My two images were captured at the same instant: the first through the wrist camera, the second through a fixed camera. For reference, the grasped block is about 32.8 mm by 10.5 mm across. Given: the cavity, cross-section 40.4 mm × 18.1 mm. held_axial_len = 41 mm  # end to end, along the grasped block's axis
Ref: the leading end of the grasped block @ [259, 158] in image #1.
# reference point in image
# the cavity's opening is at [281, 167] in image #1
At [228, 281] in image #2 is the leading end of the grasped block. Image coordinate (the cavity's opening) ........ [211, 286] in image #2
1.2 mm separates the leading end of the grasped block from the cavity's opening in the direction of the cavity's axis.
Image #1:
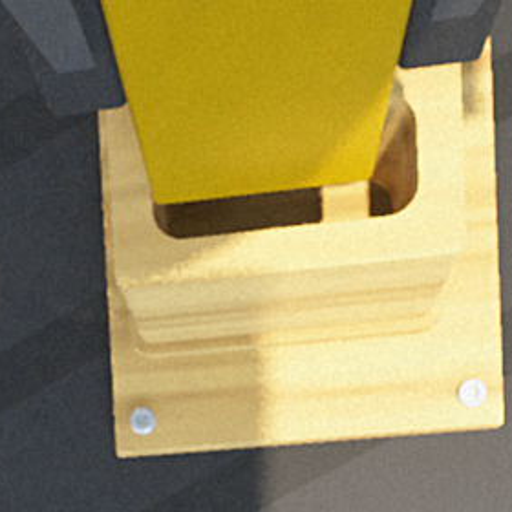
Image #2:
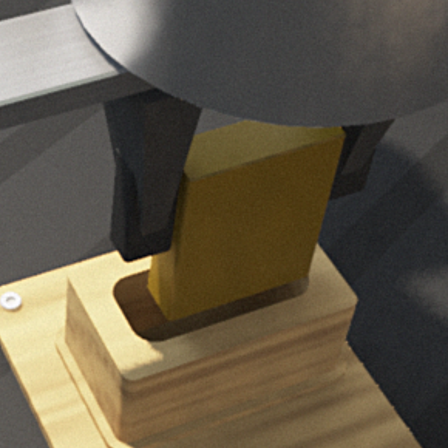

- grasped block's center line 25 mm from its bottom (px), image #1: [257, 20]
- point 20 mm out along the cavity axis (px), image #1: [284, 66]
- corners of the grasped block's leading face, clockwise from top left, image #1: [152, 138], [366, 112], [369, 178], [156, 203]
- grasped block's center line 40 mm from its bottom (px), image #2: [254, 142]
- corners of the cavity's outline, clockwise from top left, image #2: [104, 282], [274, 229], [318, 289], [142, 348]
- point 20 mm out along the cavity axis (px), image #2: [222, 221]
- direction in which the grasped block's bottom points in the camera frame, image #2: [-0.01, 0.69, 0.72]
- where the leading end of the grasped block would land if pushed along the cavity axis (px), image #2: [227, 284]
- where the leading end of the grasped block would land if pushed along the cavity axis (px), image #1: [259, 163]

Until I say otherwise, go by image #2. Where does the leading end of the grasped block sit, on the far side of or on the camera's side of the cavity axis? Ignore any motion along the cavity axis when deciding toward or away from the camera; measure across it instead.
far side

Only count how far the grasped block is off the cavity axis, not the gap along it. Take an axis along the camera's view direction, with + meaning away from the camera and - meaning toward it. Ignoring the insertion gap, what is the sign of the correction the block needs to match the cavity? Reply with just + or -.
-

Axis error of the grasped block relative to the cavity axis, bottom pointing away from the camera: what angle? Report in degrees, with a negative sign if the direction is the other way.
0

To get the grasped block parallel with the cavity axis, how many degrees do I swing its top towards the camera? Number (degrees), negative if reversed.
0

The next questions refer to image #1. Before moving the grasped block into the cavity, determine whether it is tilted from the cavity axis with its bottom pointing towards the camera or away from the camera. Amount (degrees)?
0°
